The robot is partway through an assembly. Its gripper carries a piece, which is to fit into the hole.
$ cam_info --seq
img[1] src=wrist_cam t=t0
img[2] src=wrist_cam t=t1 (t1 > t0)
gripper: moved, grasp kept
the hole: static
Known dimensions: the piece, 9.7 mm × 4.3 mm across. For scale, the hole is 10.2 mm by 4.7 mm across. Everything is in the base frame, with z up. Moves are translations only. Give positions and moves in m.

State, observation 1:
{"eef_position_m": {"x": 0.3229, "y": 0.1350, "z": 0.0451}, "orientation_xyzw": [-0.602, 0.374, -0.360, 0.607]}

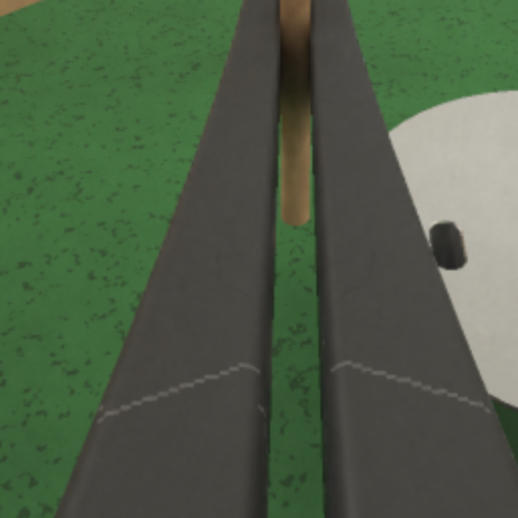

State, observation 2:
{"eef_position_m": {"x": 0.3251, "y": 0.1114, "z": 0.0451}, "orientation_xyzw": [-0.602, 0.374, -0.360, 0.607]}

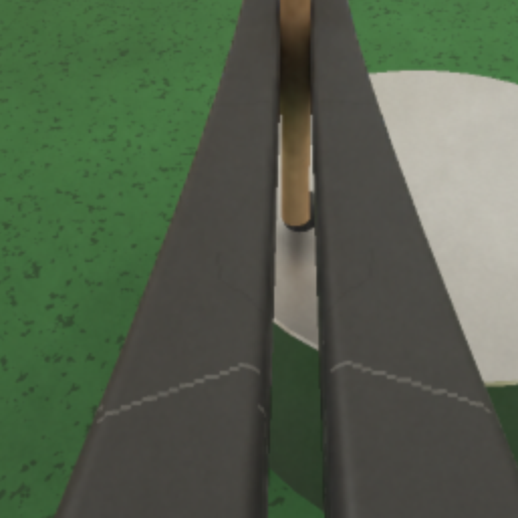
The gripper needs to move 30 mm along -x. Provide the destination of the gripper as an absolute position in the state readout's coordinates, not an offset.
{"x": 0.2951, "y": 0.1114, "z": 0.0451}

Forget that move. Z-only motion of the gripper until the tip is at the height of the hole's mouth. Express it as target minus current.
{"x": 0.0000, "y": 0.0000, "z": -0.0032}

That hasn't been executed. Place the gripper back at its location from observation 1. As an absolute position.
{"x": 0.3229, "y": 0.1350, "z": 0.0451}

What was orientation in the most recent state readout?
[-0.602, 0.374, -0.360, 0.607]
